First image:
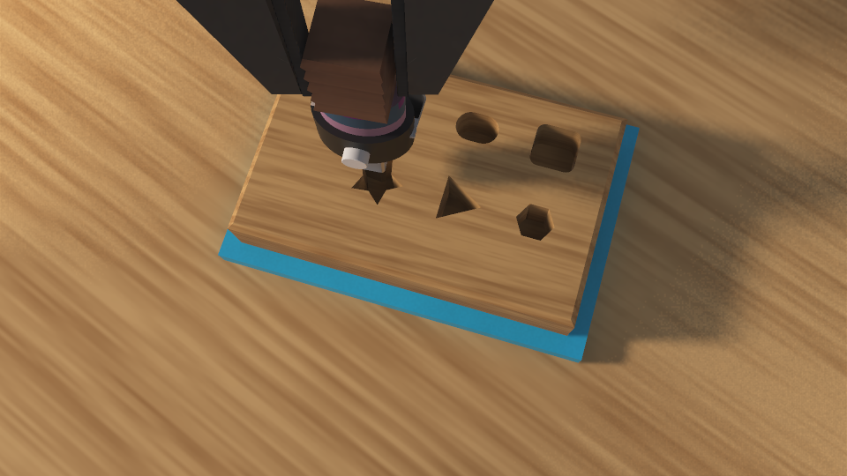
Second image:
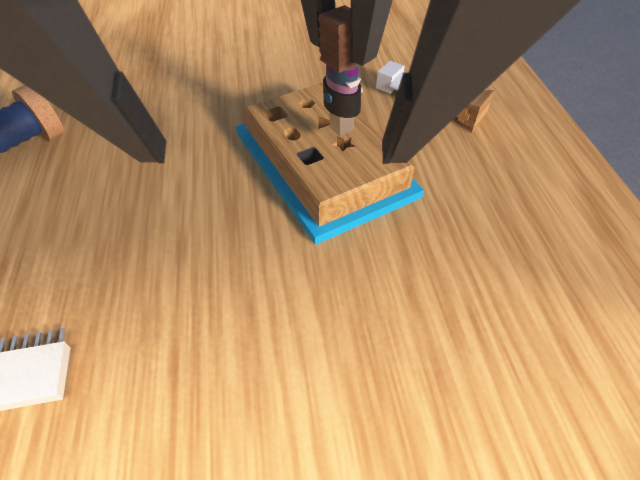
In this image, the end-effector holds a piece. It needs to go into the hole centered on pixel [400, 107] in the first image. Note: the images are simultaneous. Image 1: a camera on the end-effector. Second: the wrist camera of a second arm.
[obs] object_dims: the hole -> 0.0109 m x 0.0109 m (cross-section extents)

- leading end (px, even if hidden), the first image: x=369, y=152
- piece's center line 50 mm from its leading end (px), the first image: x=353, y=56
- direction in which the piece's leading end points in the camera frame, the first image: [0.00, 0.27, 0.96]
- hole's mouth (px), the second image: x=310, y=155
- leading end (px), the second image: x=341, y=128
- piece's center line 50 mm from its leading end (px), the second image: x=341, y=35
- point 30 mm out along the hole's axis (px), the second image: x=309, y=108
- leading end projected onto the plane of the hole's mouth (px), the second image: x=341, y=146
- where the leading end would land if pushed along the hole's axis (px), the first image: x=374, y=168
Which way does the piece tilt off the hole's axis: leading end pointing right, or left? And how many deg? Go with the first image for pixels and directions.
left, 3°
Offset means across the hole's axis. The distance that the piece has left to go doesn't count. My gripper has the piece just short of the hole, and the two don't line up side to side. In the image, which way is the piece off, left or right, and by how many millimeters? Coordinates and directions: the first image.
Left, 10.4 mm
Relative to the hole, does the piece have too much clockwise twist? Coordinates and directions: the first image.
No.
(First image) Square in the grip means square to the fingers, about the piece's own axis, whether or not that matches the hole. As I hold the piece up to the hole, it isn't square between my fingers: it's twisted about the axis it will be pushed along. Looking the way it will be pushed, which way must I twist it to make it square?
Counterclockwise
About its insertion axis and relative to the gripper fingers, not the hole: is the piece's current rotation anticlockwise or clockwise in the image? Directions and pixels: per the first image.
clockwise
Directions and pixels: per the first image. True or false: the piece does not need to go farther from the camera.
False
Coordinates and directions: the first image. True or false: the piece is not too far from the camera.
True
